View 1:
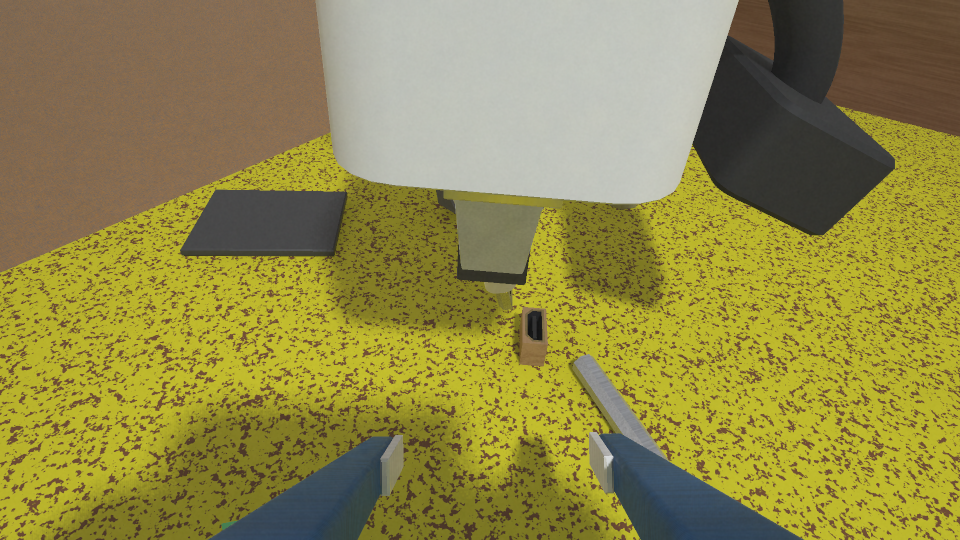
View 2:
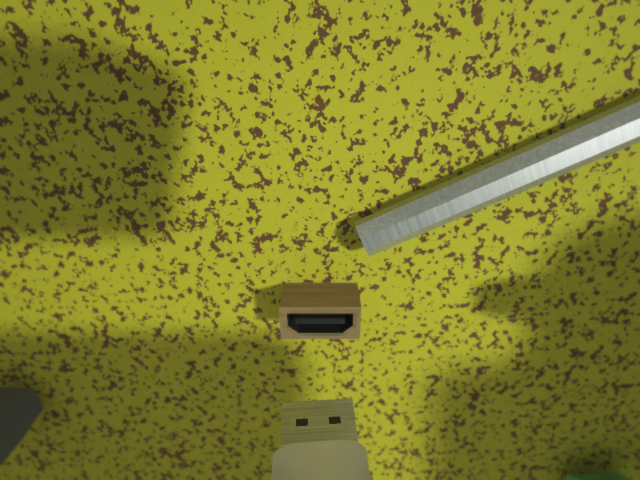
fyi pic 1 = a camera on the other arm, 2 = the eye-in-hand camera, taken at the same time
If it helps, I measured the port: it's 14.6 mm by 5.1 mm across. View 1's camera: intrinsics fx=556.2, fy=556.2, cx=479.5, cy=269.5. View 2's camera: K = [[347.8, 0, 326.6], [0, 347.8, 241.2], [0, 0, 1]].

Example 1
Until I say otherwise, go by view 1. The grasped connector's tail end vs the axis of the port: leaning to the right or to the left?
left
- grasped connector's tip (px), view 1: [506, 295]
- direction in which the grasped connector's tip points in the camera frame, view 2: [-0.07, -0.59, 0.80]
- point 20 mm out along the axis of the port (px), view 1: [542, 281]
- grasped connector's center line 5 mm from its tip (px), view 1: [503, 285]
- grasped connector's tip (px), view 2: [317, 405]
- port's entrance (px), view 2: [320, 323]
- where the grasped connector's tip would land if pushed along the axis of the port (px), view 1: [503, 321]
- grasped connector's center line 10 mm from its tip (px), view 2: [320, 459]
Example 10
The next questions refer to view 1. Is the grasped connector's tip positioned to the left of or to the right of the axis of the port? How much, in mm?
left, 11 mm
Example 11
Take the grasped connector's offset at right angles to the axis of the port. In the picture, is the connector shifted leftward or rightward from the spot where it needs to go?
It's shifted leftward.
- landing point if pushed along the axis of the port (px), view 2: [318, 363]
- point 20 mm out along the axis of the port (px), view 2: [318, 392]
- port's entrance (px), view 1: [534, 325]
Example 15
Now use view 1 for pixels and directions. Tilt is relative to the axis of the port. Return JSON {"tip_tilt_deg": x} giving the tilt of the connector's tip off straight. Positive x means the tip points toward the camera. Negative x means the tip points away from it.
{"tip_tilt_deg": -5}
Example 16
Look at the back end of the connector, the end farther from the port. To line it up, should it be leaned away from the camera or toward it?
Away
